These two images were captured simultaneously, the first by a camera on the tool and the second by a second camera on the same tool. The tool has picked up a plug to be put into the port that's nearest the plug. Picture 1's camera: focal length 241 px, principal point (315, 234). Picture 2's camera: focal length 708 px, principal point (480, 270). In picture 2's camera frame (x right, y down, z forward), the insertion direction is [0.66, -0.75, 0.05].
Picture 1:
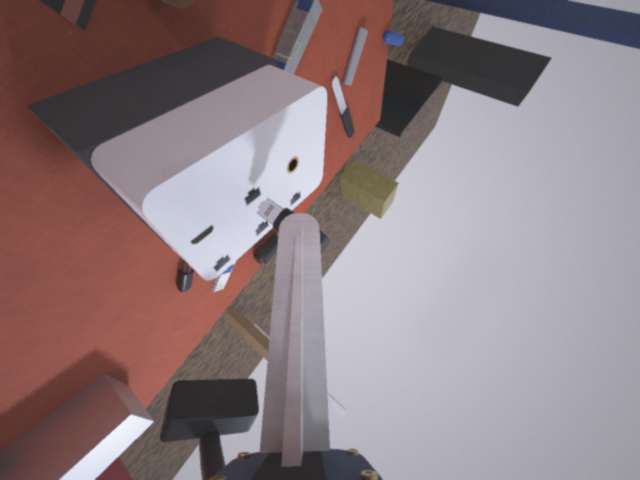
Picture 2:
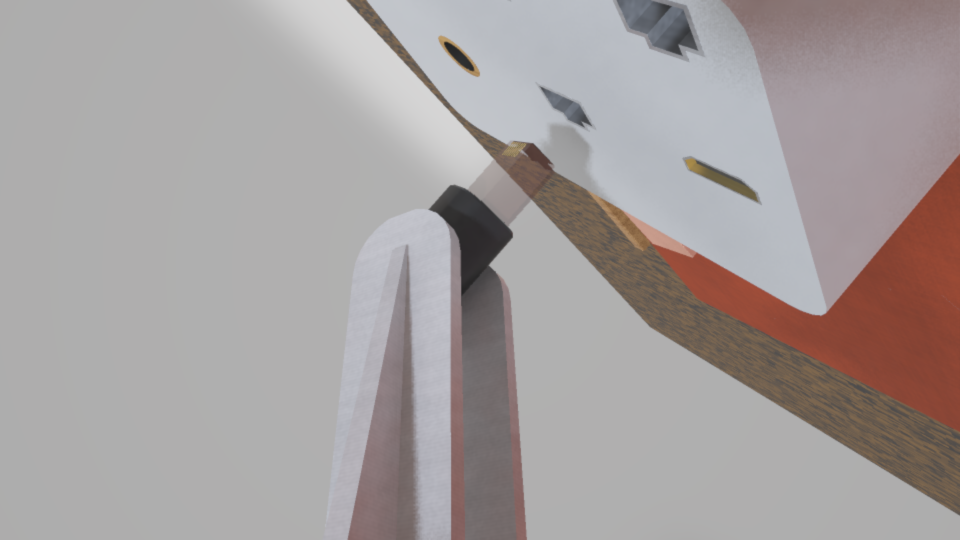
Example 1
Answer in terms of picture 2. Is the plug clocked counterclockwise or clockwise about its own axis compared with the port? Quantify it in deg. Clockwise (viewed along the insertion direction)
Counterclockwise, 26°
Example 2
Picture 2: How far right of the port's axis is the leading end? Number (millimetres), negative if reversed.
1.2
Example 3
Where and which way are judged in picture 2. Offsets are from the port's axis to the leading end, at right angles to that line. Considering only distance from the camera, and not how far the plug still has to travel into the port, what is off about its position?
It is too close to the camera
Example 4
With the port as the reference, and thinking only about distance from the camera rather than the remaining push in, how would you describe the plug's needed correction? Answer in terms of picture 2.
Further from the camera
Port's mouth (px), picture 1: (252, 196)
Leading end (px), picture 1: (264, 206)
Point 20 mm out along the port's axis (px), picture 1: (275, 212)
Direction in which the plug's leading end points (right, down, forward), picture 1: [-0.78, -0.53, 0.33]
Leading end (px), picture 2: (532, 152)
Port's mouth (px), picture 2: (565, 105)
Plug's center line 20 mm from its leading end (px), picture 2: (466, 227)
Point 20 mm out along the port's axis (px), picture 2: (500, 180)
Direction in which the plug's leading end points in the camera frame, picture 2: [0.66, -0.75, 0.05]
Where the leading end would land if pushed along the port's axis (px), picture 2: (571, 108)
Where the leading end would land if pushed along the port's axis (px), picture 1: (251, 197)
